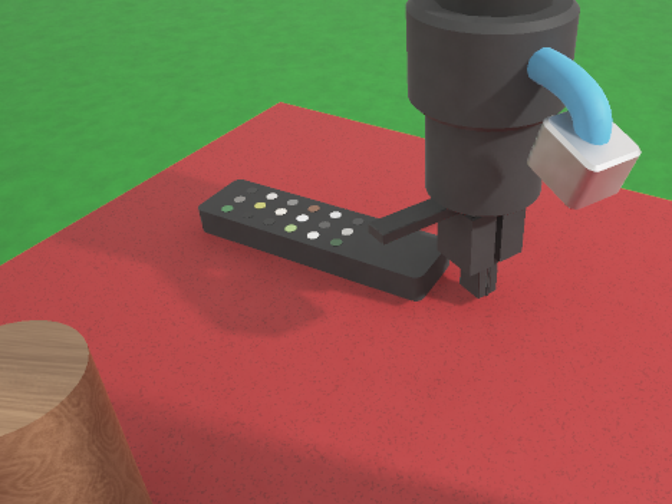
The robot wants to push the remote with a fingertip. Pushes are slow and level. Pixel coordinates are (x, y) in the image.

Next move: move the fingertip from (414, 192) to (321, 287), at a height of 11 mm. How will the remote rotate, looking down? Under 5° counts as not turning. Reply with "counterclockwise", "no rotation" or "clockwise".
clockwise
